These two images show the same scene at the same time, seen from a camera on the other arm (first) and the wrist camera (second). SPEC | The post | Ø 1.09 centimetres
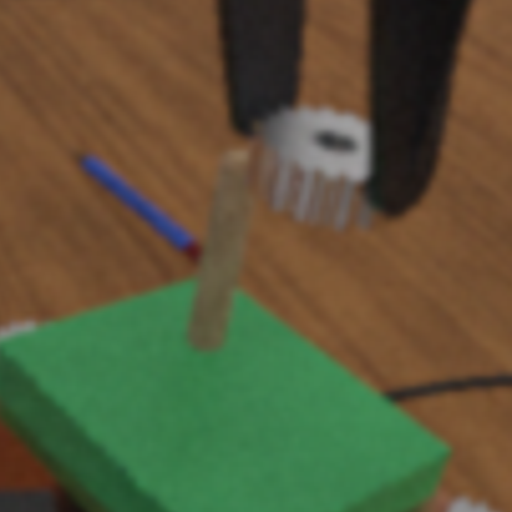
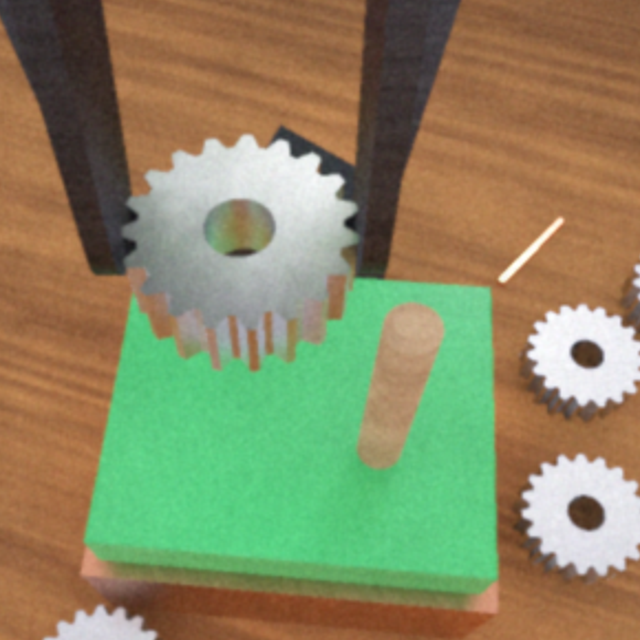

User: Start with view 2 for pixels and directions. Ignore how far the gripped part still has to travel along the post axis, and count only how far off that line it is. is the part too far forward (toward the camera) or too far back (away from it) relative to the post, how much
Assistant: too far back, 3.0 mm
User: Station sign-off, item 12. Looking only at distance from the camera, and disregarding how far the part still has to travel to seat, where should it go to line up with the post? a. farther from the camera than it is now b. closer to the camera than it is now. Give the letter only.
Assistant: b
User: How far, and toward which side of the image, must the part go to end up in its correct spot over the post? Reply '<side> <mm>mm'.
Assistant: right 30.6mm
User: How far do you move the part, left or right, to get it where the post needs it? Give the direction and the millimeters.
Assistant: 30.6 mm right
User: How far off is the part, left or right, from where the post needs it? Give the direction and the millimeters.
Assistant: 30.6 mm left
